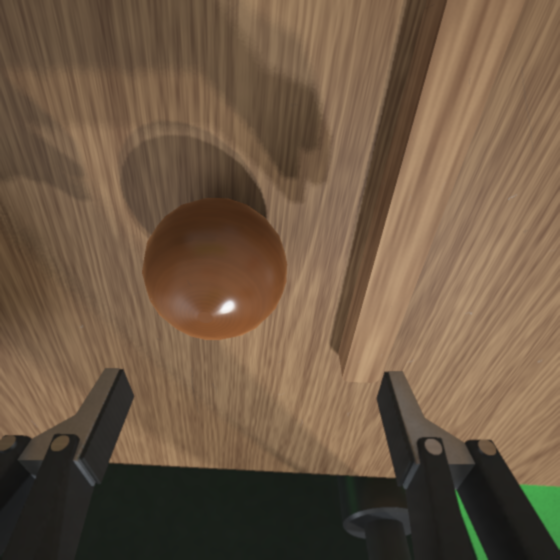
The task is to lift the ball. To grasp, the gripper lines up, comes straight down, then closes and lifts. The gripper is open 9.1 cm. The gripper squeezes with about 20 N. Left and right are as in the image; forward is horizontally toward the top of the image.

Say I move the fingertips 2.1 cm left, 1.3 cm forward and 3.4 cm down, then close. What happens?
It slips out of the fingers as they lift.

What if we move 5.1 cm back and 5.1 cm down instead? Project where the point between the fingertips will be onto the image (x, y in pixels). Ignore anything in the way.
(264, 363)

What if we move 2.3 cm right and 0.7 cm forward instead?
(318, 372)

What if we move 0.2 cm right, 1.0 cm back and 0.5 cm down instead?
(262, 388)

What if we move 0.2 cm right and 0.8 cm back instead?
(260, 396)
